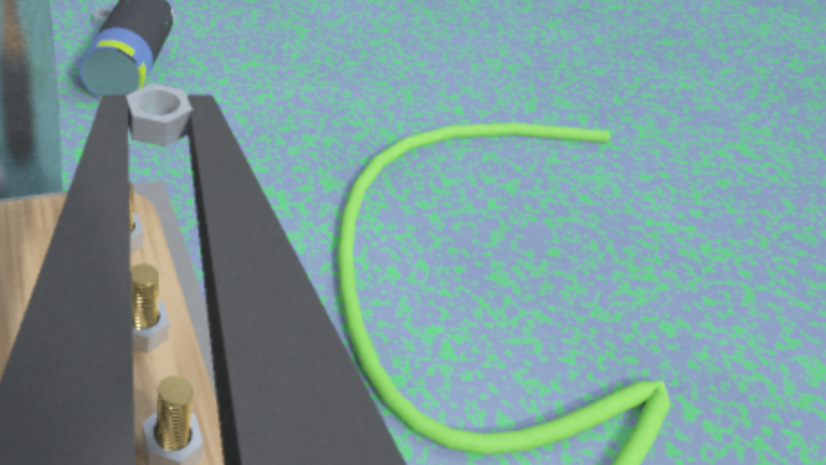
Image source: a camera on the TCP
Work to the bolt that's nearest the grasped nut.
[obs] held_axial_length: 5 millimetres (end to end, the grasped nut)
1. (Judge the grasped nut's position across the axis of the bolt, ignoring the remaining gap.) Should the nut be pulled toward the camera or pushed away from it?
pushed
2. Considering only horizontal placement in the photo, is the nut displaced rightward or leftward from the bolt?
It's displaced rightward.
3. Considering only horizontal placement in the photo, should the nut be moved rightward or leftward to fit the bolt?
It should be moved leftward.
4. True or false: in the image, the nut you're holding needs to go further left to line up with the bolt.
True
